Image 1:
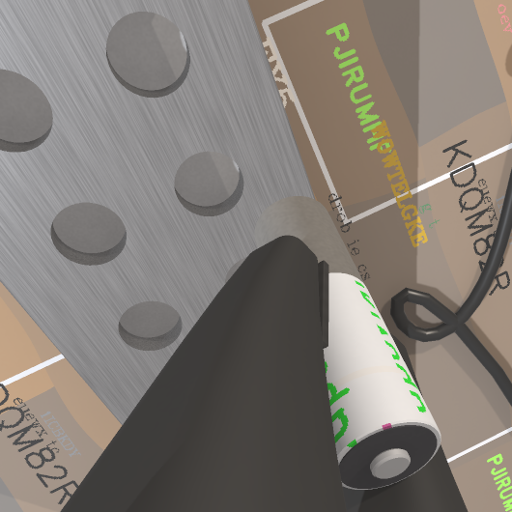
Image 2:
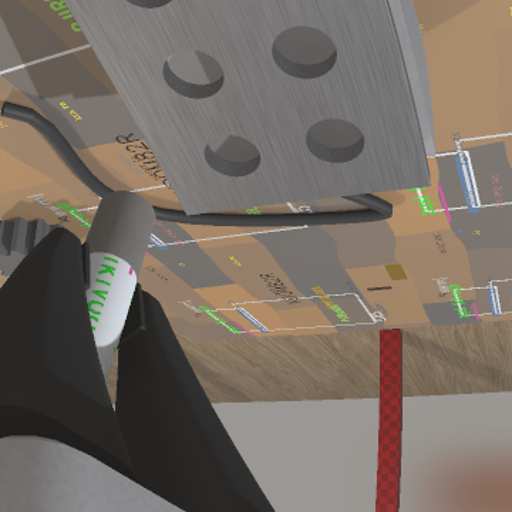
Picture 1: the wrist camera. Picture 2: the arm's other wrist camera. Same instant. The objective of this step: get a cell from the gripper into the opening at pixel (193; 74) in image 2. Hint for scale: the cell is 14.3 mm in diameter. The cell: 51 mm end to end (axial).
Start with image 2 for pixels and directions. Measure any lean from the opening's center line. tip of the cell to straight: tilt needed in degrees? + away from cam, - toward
-8°

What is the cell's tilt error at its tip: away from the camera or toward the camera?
The tip is off by 8° away from the camera.

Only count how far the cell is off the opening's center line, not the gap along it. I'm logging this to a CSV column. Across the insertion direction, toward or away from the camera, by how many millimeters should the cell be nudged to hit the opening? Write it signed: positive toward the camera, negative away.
11.1

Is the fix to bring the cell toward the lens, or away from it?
Toward the lens, 11.1 mm.

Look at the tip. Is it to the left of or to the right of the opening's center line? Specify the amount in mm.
6.9 mm left

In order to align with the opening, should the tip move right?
yes

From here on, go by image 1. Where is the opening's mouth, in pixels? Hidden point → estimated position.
[209, 185]

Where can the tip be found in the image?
[292, 228]

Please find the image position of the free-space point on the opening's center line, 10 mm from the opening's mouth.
[215, 201]

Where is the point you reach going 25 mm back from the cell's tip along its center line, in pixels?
[331, 321]

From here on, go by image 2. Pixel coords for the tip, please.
[127, 212]

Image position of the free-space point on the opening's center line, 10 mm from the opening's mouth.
[187, 97]

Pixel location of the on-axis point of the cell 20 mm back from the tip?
[108, 269]

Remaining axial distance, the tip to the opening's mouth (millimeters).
44.5 mm

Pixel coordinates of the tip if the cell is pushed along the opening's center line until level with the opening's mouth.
[161, 97]

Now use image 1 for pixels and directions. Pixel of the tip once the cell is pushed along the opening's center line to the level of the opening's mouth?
[246, 147]

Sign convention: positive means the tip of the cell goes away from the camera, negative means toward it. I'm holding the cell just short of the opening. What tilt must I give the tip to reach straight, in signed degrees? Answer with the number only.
7
